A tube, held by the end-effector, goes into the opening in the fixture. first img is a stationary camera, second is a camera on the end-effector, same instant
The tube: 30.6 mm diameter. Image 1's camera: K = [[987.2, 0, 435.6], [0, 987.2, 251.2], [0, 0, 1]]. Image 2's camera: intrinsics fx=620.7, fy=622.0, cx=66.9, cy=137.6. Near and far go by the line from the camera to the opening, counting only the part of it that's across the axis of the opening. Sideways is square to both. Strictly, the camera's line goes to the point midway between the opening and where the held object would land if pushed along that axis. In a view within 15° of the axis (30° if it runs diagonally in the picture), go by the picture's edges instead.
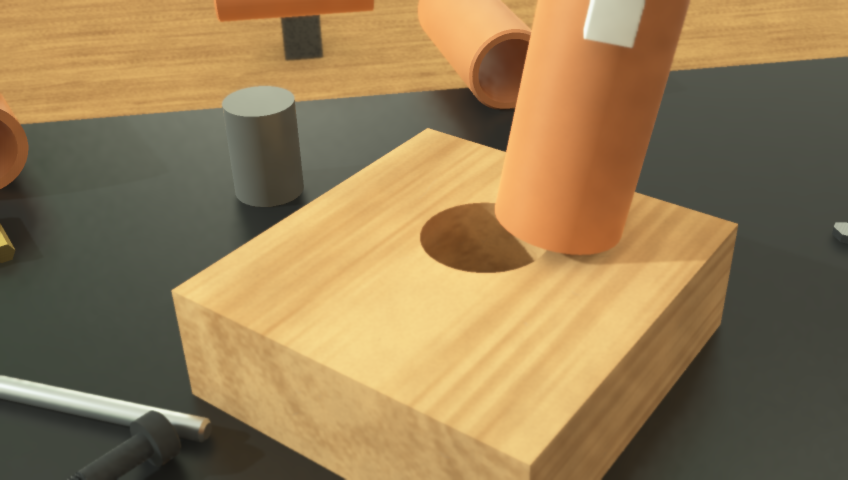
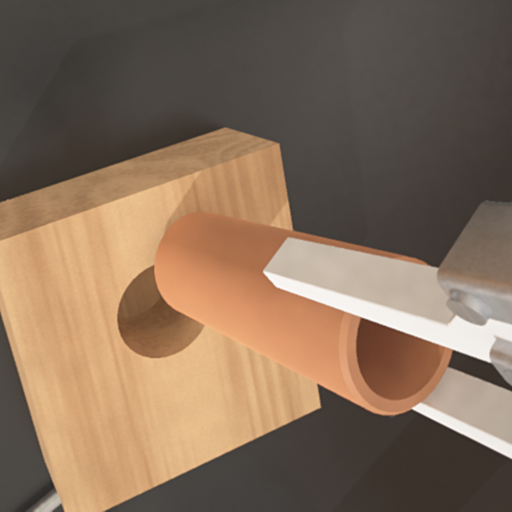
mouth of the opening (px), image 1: [484, 236]
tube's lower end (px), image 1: [558, 219]
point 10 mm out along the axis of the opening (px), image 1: [485, 199]
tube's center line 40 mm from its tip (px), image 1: [598, 60]
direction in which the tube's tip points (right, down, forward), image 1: [-0.15, 0.84, 0.52]
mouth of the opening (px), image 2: [165, 310]
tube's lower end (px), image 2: [199, 263]
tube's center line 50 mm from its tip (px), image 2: [328, 310]
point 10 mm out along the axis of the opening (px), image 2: [180, 325]
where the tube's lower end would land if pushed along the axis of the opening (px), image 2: [195, 259]
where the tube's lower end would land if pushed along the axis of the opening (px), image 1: [557, 229]
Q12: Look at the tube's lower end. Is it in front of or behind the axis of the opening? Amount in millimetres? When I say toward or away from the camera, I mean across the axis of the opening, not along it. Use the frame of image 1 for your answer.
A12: behind, 3.9 mm
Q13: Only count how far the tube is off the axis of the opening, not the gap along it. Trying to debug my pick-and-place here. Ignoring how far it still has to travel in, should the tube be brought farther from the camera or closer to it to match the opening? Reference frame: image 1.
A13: Closer
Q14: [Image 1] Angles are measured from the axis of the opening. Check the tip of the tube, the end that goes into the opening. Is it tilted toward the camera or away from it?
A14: Toward the camera
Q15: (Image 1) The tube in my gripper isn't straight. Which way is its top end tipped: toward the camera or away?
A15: Away from the camera.
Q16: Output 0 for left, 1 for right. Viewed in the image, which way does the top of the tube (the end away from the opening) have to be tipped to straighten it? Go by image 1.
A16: 0
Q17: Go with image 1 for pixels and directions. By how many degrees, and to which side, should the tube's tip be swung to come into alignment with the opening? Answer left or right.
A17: 9.5 degrees, right
